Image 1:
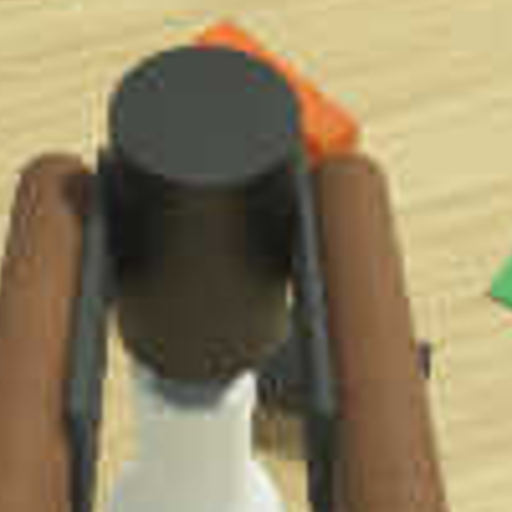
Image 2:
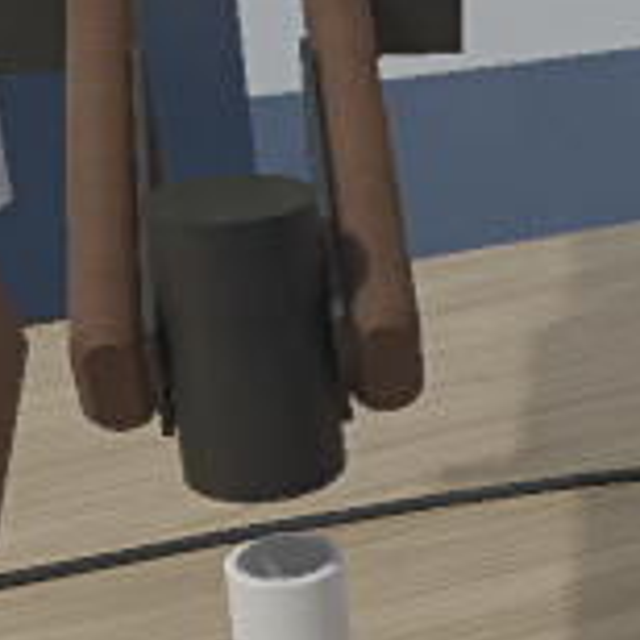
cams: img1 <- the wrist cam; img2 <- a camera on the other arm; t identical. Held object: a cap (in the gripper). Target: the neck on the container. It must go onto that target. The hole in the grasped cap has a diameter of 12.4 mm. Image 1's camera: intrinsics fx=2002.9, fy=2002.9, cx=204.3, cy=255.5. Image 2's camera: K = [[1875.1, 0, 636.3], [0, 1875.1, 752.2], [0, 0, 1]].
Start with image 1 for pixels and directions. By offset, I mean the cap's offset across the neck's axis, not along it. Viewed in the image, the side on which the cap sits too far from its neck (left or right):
Right

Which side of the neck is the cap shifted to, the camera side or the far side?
The camera side, 1 mm.

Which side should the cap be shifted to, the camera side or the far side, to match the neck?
The far side, 1 mm.
